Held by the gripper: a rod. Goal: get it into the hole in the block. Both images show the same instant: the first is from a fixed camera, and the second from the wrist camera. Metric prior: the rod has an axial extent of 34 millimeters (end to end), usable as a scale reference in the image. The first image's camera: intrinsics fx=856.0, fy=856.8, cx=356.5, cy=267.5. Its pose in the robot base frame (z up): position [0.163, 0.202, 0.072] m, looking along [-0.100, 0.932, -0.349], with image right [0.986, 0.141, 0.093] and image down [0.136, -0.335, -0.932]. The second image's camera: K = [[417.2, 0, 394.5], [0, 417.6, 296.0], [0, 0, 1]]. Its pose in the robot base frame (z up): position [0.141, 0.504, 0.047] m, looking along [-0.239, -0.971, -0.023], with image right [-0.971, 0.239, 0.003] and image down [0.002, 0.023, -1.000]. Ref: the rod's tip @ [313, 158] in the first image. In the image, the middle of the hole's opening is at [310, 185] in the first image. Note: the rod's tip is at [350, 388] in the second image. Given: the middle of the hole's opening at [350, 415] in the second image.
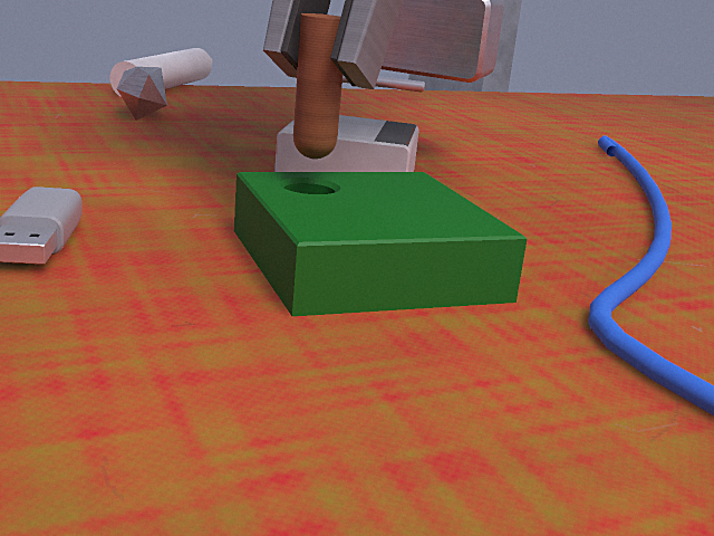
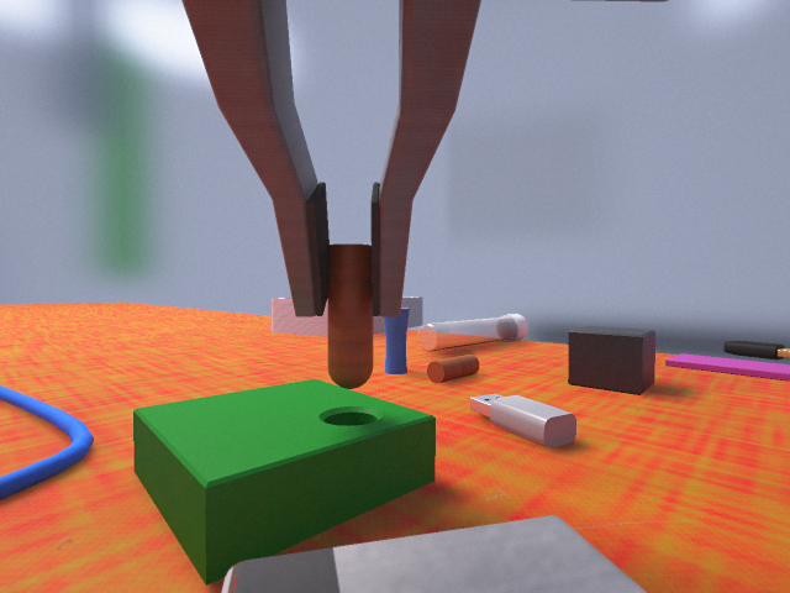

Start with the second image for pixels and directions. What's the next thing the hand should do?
Shift the rod 0.9 mm away from the camera. Then guide it straight in.
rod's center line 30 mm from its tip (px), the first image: [323, 32]
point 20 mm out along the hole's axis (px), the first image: [316, 105]
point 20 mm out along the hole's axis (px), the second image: [350, 332]
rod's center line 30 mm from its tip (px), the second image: [350, 261]
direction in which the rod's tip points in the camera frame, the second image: [0.00, 1.00, 0.02]
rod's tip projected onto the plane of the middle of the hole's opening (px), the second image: [350, 416]
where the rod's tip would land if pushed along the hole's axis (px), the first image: [311, 184]
